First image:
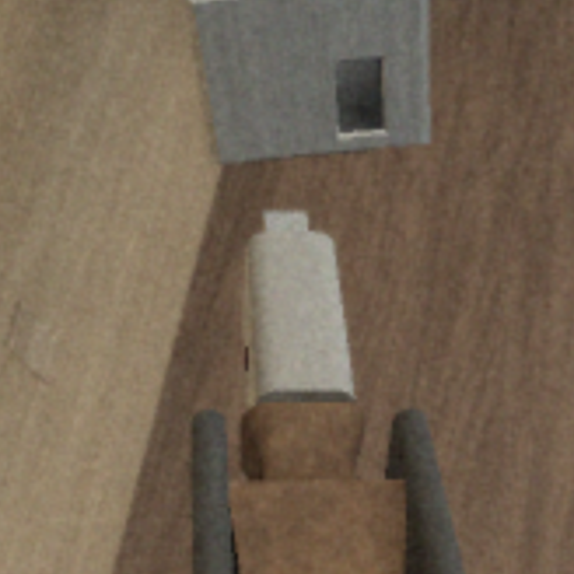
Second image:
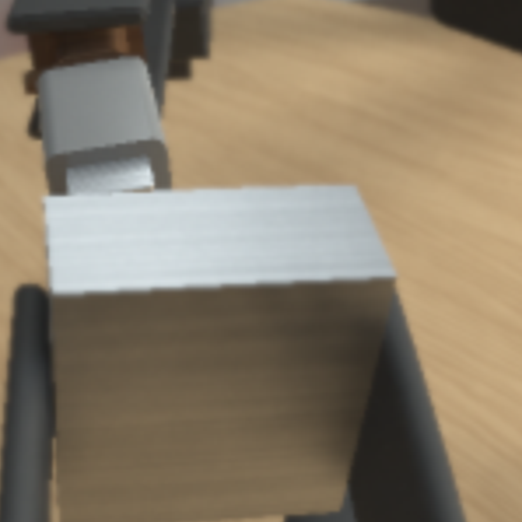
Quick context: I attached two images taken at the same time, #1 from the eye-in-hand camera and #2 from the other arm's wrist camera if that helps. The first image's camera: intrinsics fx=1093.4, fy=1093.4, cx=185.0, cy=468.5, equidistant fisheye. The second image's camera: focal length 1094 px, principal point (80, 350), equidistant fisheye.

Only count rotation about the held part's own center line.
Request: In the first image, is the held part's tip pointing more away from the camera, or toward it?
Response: Away

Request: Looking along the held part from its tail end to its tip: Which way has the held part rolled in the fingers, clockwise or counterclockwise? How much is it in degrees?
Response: 0°
